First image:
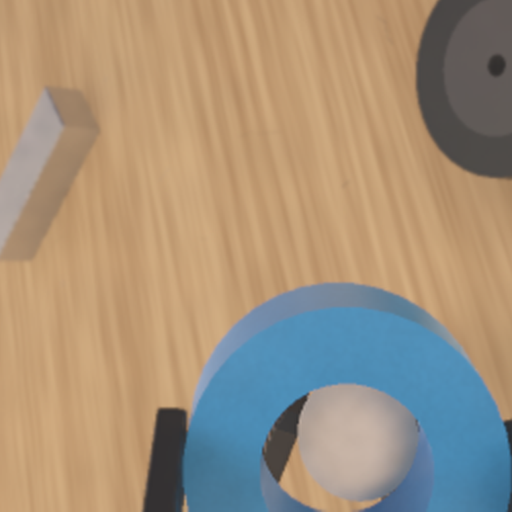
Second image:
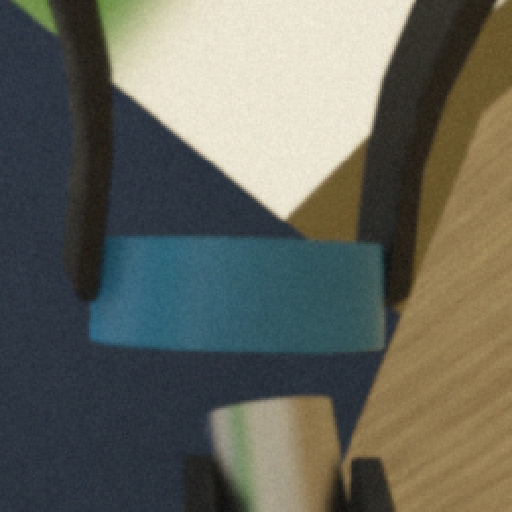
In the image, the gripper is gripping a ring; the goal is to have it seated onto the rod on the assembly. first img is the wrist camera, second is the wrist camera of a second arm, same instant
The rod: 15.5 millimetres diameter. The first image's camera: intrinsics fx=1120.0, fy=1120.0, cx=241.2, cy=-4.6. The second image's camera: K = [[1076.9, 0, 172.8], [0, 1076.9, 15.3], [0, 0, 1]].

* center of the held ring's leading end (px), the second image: [235, 342]

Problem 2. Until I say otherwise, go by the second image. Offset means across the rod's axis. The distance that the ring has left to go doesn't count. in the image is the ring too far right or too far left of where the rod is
too far left

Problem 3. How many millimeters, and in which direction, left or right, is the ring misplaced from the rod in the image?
3 mm, left

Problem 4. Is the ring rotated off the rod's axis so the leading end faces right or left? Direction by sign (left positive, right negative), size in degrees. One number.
+9

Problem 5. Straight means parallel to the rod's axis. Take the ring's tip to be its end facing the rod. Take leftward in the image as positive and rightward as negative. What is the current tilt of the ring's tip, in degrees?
9°

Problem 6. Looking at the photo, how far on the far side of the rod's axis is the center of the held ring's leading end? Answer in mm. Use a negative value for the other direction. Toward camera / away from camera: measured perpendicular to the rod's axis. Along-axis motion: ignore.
0
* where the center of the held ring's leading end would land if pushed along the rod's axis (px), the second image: [245, 411]
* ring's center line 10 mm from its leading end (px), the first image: [345, 464]
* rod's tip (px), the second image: [266, 408]
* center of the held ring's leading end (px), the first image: [338, 432]
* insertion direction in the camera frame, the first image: [0.08, 0.28, 0.96]
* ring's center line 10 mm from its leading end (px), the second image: [236, 260]

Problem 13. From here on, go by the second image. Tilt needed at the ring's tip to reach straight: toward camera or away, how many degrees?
Toward, 13°

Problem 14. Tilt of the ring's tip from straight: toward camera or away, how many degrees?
Away, 13°
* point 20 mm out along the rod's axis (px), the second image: [242, 246]
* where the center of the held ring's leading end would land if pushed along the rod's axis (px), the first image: [338, 426]
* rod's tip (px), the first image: [357, 435]
